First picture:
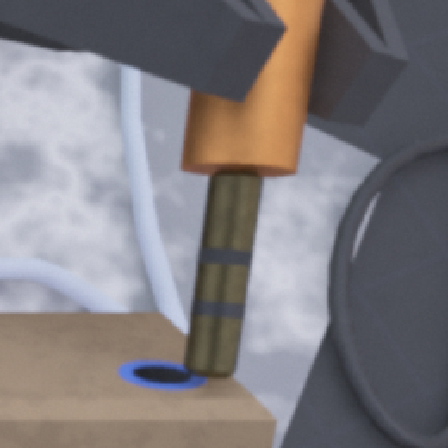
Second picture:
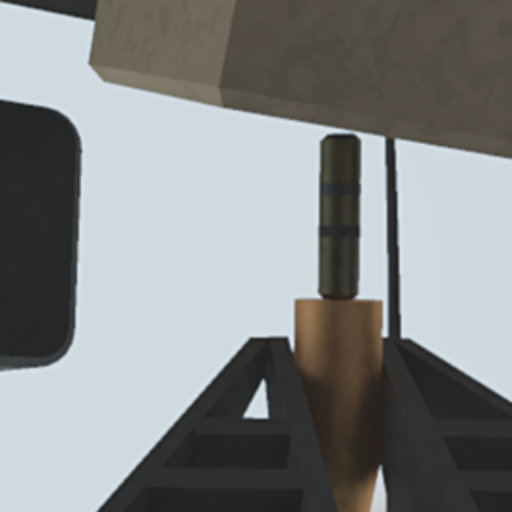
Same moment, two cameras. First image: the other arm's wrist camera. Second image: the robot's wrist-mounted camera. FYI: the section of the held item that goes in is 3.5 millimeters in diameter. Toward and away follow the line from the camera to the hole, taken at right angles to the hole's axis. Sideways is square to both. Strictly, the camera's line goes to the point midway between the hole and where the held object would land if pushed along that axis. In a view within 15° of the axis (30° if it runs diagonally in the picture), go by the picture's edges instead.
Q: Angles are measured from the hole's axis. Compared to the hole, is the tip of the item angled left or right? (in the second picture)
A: Left.

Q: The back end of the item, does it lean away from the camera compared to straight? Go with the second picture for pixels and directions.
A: No

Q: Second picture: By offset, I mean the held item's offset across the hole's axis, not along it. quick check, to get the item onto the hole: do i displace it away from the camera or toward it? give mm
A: toward the camera, 3.4 mm
